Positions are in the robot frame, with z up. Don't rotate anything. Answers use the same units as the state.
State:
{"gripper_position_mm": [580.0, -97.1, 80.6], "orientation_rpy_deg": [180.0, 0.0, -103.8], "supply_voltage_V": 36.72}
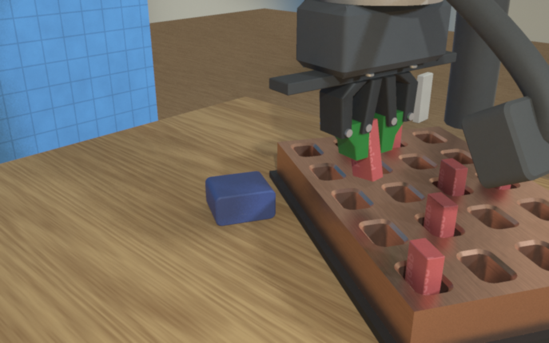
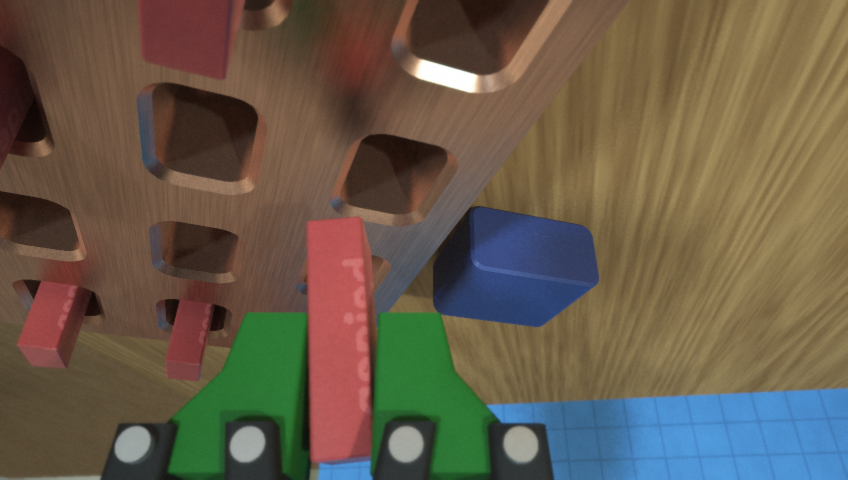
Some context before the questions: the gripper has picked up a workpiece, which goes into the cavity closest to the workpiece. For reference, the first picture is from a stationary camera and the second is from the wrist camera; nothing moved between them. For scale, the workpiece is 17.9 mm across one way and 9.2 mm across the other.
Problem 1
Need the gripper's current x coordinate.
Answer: 580.0

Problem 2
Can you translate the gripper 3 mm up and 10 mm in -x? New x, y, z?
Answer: [570.0, -97.1, 83.6]
